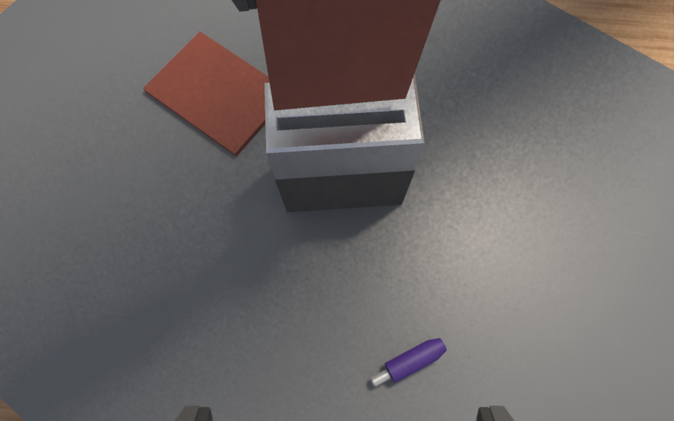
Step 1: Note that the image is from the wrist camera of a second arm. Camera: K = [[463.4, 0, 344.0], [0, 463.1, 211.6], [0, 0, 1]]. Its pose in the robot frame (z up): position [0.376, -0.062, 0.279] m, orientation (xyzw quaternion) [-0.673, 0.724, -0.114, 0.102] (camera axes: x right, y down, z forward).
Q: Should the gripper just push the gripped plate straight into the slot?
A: No. Swing the gripped plate's top 3° left, pivoting on its leading end. Roll it 4° clockwise, as seen from its top. Move the gripped plate 3 mm towards the camera. Then push it straight in.
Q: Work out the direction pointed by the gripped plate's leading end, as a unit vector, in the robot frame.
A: [0.01, 0.06, -1.00]
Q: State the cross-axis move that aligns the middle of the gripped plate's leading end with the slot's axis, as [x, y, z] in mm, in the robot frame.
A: [-3.2, -0.2, 0.0]
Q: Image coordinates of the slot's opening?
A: (340,119)
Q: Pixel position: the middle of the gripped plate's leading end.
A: (339,99)
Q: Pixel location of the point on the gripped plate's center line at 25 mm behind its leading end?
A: (343,65)
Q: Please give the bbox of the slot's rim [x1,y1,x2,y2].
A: [276, 109, 405, 130]
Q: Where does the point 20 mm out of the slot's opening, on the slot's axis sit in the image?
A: (340,96)
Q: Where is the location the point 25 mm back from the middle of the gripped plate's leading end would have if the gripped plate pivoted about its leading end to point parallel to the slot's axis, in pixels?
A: (339,64)
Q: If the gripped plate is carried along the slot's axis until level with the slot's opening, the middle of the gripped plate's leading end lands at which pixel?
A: (340,113)
